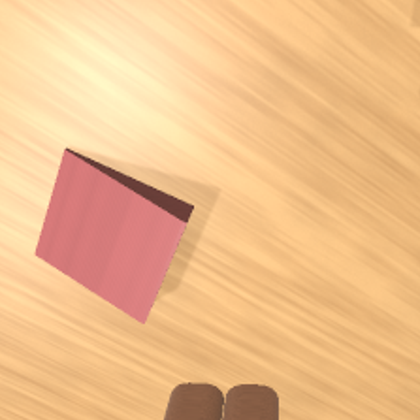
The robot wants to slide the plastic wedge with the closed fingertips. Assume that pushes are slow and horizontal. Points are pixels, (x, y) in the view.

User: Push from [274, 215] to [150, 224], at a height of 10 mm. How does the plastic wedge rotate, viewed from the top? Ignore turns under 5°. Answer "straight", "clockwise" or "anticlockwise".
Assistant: anticlockwise
